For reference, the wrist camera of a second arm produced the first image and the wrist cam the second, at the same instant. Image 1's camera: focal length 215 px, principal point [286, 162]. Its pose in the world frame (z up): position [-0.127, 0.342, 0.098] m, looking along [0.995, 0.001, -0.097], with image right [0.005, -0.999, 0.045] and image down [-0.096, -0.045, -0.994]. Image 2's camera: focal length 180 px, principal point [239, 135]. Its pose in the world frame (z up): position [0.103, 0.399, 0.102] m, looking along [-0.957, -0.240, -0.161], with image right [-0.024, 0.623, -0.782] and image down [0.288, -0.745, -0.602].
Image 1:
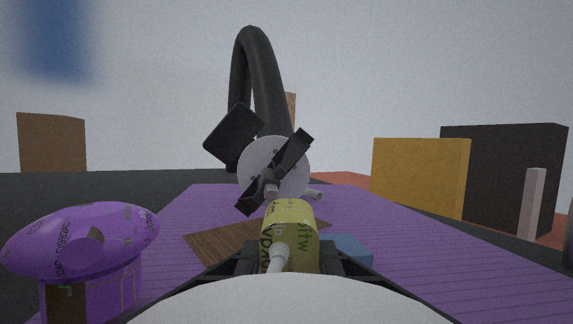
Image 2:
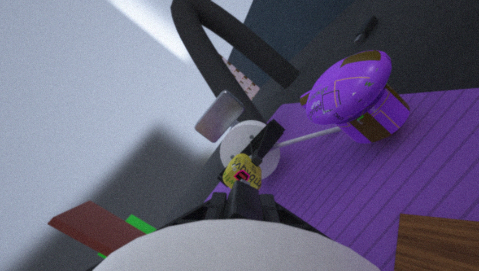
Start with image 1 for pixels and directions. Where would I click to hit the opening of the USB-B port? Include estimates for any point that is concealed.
[281, 219]
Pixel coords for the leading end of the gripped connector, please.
[271, 195]
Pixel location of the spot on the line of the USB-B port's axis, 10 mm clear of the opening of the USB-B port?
[282, 210]
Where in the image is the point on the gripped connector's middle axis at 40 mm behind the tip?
[267, 176]
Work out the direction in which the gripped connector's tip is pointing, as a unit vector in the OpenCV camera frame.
[0.14, 0.23, -0.96]
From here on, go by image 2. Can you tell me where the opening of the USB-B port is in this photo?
[242, 176]
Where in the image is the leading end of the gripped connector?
[243, 185]
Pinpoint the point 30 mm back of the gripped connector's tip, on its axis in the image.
[242, 210]
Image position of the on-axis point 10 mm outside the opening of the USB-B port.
[240, 182]
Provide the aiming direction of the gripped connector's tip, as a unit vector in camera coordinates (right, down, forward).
[0.03, -0.09, 1.00]
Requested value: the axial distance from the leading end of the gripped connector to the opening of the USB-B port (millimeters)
26.9 mm
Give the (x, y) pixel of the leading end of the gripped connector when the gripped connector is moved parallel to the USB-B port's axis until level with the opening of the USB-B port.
[247, 168]
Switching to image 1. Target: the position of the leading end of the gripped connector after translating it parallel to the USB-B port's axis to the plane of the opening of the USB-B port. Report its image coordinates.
[266, 216]
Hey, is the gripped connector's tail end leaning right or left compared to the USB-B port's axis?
Left
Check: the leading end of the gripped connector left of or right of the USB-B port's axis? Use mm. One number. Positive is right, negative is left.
-7.4
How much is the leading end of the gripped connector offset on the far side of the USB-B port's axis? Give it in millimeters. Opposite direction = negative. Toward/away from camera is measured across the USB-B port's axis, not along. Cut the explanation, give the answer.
-0.6
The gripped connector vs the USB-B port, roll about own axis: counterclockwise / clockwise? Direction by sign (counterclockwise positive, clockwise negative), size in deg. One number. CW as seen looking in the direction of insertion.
+16.0
